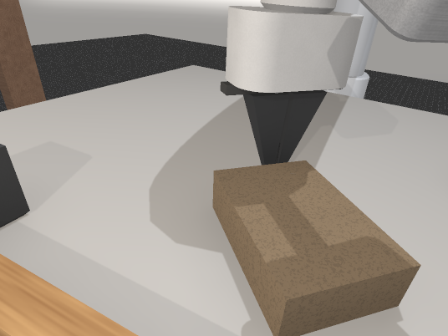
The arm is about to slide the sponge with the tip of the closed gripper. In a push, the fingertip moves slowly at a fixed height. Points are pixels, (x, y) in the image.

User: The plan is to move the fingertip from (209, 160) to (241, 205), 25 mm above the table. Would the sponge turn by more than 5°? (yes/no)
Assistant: yes

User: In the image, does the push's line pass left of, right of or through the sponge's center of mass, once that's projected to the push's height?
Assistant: Left of it

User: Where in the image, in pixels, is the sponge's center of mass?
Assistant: (294, 229)

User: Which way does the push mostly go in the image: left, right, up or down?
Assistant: down
